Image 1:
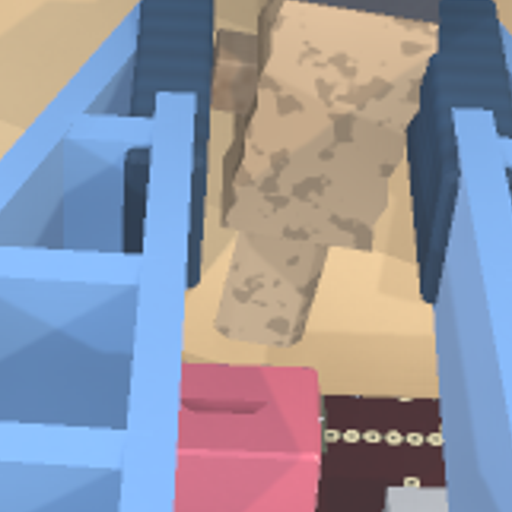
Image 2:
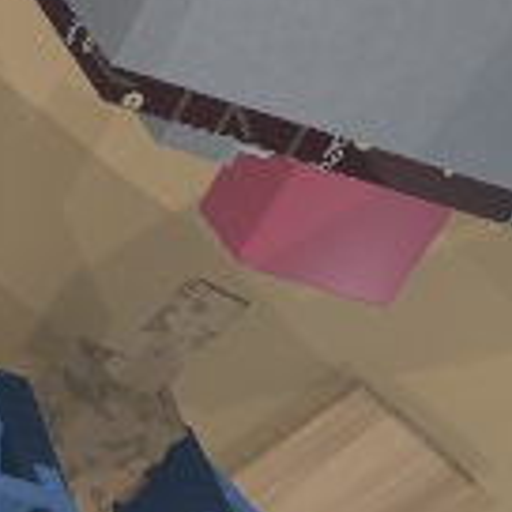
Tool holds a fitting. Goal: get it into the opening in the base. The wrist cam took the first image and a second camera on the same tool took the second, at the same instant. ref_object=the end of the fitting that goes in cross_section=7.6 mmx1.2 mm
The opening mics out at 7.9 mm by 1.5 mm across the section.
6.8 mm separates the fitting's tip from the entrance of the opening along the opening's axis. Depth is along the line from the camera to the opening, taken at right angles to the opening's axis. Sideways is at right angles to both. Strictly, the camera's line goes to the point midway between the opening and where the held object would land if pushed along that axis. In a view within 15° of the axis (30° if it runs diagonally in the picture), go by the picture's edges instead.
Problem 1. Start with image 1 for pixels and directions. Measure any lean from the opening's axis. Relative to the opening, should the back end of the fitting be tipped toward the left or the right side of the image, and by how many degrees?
Toward the left side, 9 degrees
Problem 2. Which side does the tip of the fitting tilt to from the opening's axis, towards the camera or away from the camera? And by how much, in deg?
Towards, 6°
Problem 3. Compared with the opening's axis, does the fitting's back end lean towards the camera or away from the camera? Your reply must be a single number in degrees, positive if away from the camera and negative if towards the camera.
6
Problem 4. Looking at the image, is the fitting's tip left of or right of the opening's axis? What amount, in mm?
Right, 2.6 mm
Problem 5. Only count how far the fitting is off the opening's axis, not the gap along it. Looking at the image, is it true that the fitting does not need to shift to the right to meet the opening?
Yes
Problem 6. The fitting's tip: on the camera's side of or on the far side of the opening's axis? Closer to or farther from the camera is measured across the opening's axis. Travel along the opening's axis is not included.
Far side
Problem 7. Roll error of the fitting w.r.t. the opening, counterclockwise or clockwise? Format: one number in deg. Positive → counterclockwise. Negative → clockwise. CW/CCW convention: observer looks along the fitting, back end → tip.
-1
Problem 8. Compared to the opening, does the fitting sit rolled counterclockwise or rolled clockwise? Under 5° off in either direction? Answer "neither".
neither
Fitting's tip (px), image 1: (257, 339)
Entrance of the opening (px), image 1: (222, 406)
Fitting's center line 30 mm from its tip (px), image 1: (340, 47)
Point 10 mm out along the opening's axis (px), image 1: (226, 329)
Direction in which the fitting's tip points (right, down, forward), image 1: [-0.14, 0.79, 0.60]
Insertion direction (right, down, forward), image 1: [0.03, 0.74, 0.68]
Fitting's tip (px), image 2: (223, 292)
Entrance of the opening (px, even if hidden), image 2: (288, 257)
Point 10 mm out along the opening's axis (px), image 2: (239, 334)
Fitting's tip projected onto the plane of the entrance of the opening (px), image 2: (256, 239)
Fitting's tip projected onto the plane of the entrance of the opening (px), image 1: (253, 390)
